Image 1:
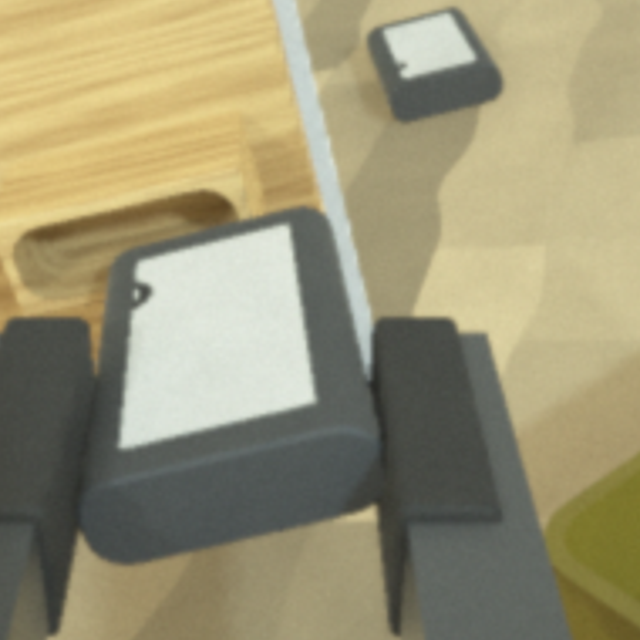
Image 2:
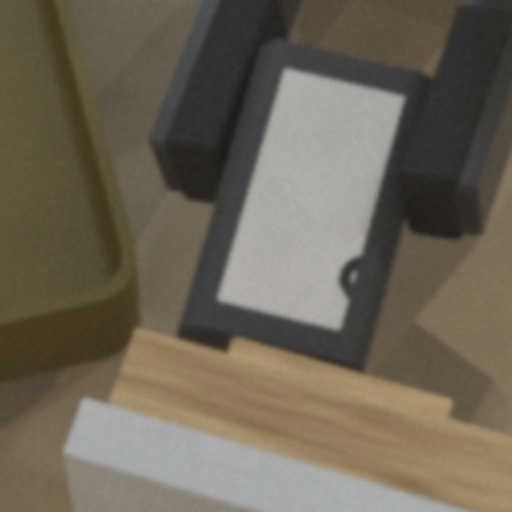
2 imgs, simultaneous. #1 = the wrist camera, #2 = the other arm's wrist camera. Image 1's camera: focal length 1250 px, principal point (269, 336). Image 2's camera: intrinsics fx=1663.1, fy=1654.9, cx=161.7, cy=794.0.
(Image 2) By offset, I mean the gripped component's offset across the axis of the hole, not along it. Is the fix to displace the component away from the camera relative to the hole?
No
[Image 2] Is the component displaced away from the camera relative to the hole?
Yes
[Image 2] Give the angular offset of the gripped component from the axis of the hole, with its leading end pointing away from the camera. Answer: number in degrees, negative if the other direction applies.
1
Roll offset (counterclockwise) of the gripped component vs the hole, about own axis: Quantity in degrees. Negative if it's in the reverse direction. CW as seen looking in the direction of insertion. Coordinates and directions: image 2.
0
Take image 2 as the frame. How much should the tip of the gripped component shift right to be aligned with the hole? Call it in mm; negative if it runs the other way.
11.3
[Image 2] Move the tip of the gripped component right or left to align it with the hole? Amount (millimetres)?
right, 11.3 mm
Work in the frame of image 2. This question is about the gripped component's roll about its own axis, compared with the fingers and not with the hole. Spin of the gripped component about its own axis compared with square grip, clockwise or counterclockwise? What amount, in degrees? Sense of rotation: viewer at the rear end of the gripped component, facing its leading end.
counterclockwise, 14°
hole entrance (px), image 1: (127, 246)
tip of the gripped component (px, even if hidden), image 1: (222, 261)
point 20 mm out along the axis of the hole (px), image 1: (112, 328)
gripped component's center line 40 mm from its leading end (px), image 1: (230, 442)
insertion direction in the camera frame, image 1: [-0.01, -0.53, 0.85]
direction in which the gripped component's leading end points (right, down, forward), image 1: [-0.05, -0.49, 0.87]
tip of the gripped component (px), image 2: (268, 360)
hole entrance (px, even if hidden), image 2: (338, 389)
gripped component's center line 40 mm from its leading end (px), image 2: (334, 126)
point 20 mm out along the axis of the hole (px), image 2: (377, 271)
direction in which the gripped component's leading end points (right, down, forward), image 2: [-0.27, 0.95, -0.17]
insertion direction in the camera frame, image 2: [-0.31, 0.93, -0.20]
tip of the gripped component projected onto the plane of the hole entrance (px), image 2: (262, 378)
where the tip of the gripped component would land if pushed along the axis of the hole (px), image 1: (223, 250)
